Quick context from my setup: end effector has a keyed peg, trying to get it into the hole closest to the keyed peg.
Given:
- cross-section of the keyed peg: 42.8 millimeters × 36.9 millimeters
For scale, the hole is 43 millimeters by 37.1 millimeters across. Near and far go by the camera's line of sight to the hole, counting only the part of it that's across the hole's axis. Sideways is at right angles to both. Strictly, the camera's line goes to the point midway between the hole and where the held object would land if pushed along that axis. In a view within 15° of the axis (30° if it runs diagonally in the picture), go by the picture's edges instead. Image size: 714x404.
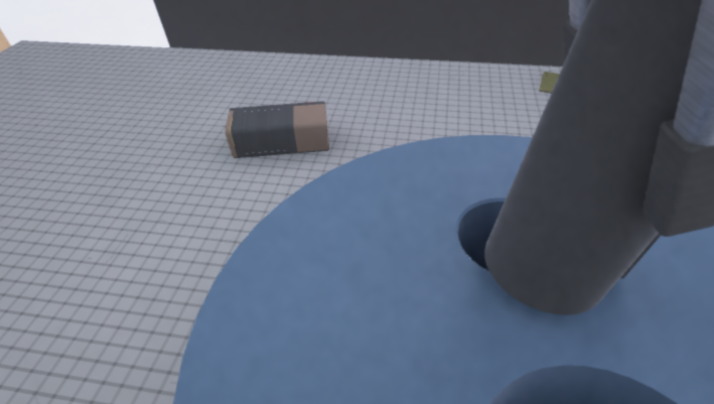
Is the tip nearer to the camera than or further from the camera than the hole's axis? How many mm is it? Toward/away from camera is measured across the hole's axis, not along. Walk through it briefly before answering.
Tip at [543, 265], hole at [512, 235]
Gap along the axis ≈ 3.8 mm
Pushed straight in, it lands at [539, 272]
Its miss has a component of 26.3 px nearer to the camera
Scale that way ≈ 2.13 px/mm
Offset = 26.3 / 2.13 = 12.3 mm
Answer: 12.3 mm nearer

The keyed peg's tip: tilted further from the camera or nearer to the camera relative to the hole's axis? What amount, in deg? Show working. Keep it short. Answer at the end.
If it were straight, the keyed peg would be seen about 44° from end-on
It's seen about 48° from end-on
Its back end leans 48 - 44 = 4° further from the camera, so its tip points nearer to the camera
Answer: 4° nearer

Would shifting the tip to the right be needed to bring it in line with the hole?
No
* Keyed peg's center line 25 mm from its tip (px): [580, 205]
